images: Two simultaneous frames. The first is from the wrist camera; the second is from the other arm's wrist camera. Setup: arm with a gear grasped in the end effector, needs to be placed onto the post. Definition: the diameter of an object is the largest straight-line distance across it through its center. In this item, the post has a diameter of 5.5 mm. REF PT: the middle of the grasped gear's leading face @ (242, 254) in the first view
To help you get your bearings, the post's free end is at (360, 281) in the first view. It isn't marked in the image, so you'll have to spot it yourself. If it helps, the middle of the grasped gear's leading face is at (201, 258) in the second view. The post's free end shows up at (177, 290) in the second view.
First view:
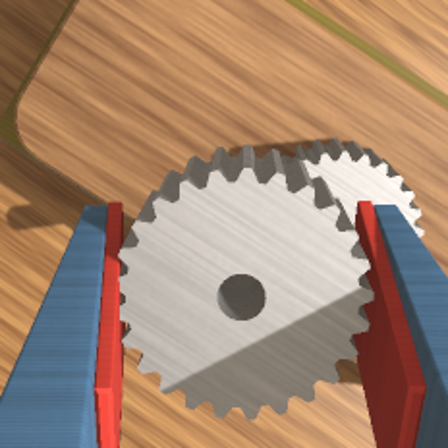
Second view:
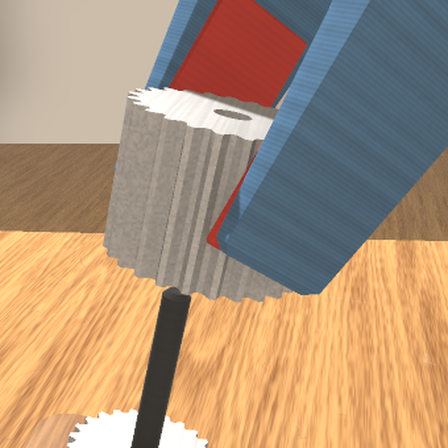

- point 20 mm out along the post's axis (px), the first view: (376, 318)
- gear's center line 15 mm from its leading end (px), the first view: (241, 281)
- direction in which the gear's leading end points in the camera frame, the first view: [0.07, -0.22, 0.97]
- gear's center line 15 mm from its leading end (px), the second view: (221, 165)
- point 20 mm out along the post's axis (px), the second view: (199, 187)
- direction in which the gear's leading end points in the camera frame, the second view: [-0.19, 0.90, 0.40]
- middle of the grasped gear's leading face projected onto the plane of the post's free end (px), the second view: (183, 339)
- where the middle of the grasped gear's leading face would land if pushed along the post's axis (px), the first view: (242, 234)
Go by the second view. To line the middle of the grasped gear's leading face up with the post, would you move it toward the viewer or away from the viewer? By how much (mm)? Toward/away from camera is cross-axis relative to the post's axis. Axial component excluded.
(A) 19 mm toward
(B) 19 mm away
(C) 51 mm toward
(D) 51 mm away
B
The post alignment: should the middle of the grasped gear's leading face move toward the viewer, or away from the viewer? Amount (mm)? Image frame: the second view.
19 mm away
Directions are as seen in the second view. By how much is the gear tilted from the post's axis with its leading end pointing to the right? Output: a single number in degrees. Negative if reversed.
0
